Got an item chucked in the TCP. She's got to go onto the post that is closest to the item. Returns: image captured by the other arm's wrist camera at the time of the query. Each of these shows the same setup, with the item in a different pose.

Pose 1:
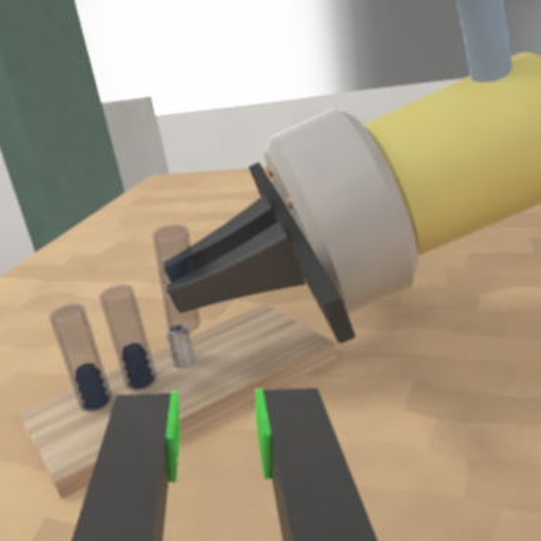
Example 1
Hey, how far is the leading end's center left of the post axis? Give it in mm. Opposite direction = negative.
-3.7
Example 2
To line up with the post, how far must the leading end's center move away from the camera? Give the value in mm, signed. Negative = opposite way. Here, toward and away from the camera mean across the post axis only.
4.6

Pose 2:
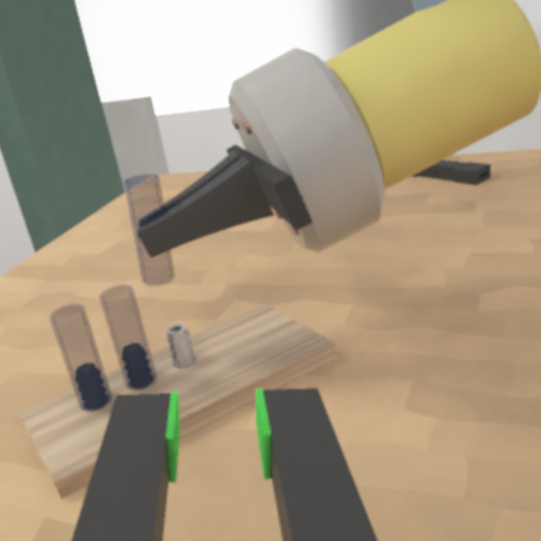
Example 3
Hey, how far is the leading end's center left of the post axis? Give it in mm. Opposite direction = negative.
2.2
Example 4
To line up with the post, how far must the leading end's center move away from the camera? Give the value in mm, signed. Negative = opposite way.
-4.7

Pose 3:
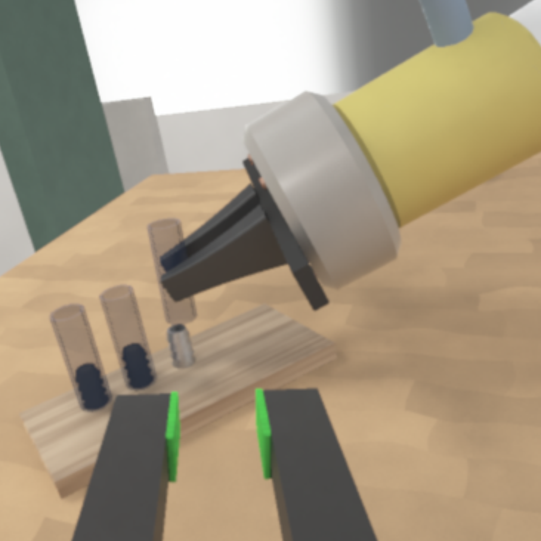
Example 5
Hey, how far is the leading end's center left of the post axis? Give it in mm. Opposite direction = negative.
-3.4
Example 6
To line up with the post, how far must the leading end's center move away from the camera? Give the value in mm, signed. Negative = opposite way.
-4.1

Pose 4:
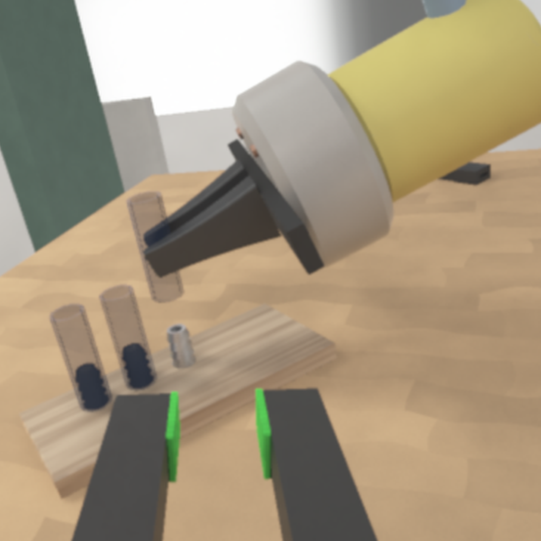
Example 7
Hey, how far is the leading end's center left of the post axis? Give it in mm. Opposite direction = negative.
0.0
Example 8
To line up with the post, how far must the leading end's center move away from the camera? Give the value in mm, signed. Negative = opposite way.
0.0

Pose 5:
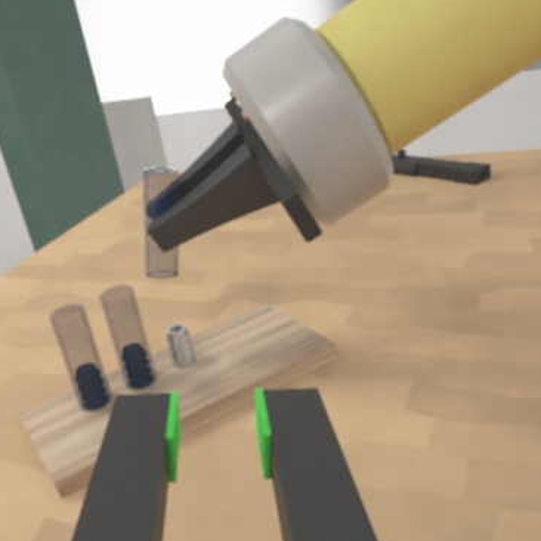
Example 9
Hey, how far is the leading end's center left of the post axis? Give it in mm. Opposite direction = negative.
0.2
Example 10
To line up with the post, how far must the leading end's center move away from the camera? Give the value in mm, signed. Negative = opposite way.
-2.8

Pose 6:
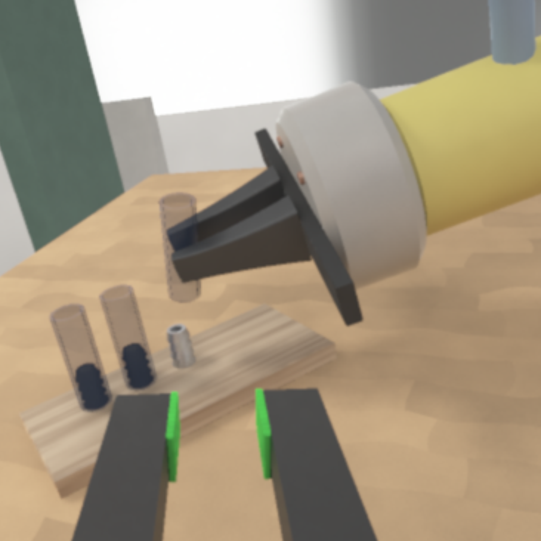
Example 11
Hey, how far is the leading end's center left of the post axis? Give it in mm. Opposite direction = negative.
-7.1

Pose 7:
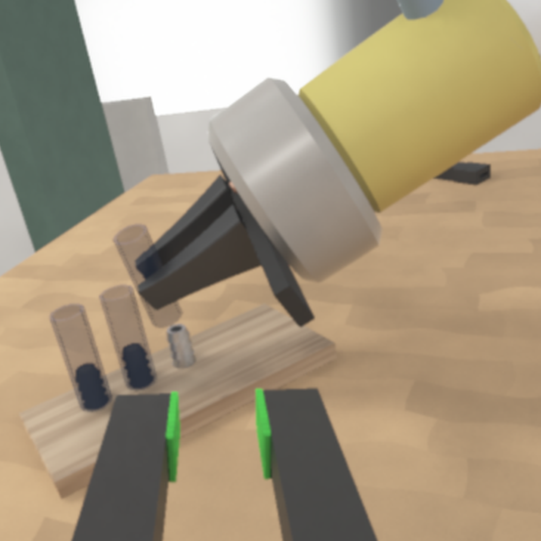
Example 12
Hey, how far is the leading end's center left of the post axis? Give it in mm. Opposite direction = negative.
2.6
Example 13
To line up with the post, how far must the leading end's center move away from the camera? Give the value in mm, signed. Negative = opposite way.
-0.5
